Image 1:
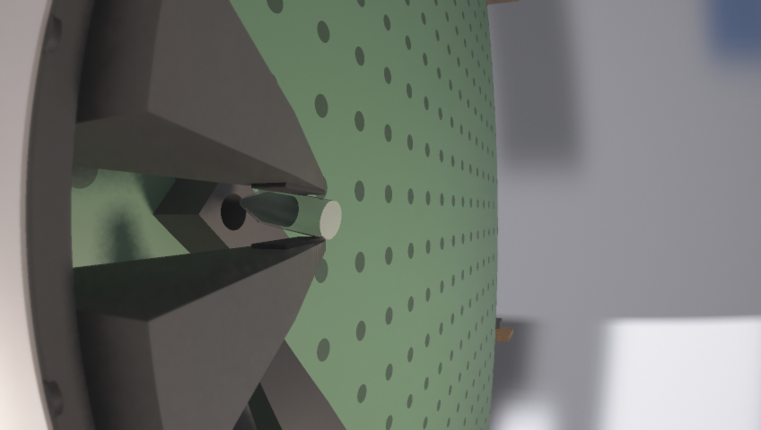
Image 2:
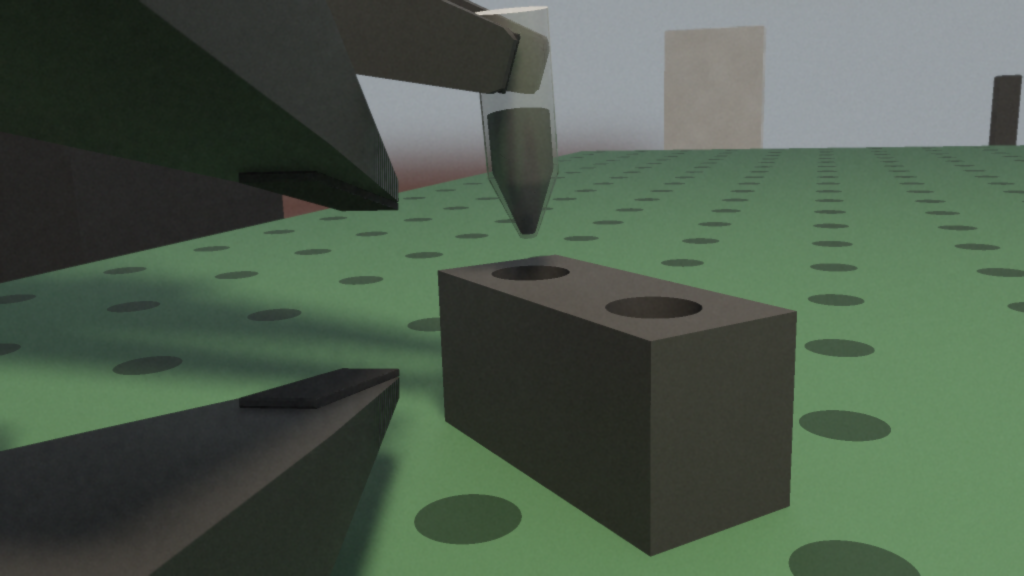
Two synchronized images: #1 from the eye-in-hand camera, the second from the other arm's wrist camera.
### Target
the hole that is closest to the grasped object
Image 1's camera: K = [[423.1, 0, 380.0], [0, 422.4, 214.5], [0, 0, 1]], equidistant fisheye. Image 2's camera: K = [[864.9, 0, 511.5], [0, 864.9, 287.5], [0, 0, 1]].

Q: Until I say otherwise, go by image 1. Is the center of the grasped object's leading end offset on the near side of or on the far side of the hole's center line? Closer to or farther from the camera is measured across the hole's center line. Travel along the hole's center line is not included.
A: near side
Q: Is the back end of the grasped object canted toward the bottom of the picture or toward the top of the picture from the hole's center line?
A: down
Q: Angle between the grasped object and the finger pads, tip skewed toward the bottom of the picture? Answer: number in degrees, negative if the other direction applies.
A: -10
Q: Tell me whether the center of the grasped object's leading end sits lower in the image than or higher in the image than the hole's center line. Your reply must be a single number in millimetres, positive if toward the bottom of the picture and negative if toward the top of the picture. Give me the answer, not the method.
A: -4
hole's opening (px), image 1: (233, 212)
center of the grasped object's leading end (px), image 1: (242, 201)
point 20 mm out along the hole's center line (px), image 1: (268, 211)
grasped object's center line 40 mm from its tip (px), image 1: (320, 218)
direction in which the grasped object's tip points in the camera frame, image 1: [-0.89, -0.17, 0.41]
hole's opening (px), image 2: (530, 272)
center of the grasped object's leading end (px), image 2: (528, 236)
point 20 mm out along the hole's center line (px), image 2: (527, 173)
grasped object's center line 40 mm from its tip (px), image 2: (511, 35)
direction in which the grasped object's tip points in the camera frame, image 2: [0.09, 0.93, 0.36]
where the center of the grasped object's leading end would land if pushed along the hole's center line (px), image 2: (529, 268)
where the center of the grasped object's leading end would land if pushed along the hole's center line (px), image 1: (231, 202)
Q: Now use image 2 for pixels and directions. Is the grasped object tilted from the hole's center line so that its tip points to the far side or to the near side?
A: far side
